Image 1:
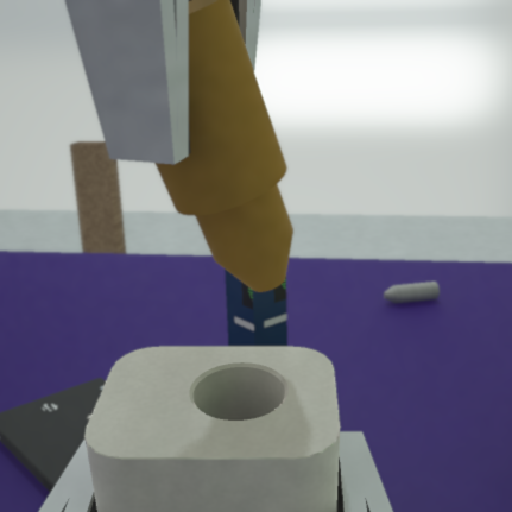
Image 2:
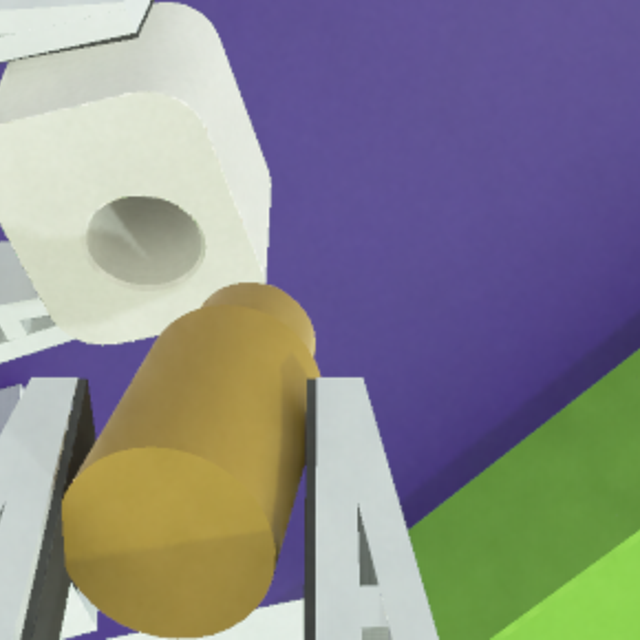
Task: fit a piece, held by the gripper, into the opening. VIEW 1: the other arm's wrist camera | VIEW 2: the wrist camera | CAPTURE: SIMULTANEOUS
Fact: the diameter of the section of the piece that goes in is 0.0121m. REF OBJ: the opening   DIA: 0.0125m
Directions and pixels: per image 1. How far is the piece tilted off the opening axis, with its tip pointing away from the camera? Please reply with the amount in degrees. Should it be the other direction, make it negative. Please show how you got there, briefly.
If it were straight, the piece would be seen about 64° from end-on
It's seen about 62° from end-on
Its tail end leans 64 - 62 = 2° nearer to the camera, so its tip points further from the camera
Answer: 2
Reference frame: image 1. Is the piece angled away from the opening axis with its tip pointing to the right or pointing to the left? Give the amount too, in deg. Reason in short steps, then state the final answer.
Tip at [268, 281]
30 mm back along its center line: [190, 83]
If it were straight, that would be at [265, 68]
The difference has a component of 75.1 px to the left
At about 8.0 px/mm, that's 75.1 / 8.0 = 9.4 mm
Its tail end leans asin(9.4 / 30) = 18° that way, so its tip points to the right
Answer: right, 18 deg
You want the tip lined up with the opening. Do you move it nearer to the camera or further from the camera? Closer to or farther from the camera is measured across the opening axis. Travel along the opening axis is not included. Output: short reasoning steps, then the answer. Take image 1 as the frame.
Image 1: tip at [268, 281], opening at [239, 389]
Image 2: tip at [266, 308], opening at [143, 244]
Let g be the gap along the axis, d the offset away from image 1's camera, and s the offset to the right in image 1
s ≈ 4.5 mm
In image 1 it looks 15.4 mm out along the axis: 0.82 g + 0.58 d - 0.02 s = 15.4
In image 2 it looks 13.3 mm across the axis (right is positive): 0.85 d + 0.52 s = 13.3
Solving: g = 9.8 mm, d = 12.9 mm
Answer: nearer
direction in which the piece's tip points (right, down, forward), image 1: [0.31, 0.82, 0.48]
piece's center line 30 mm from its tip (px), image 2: [193, 479]
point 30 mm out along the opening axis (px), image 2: [102, 466]
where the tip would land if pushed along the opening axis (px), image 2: [270, 245]
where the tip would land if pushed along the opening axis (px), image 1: [269, 339]
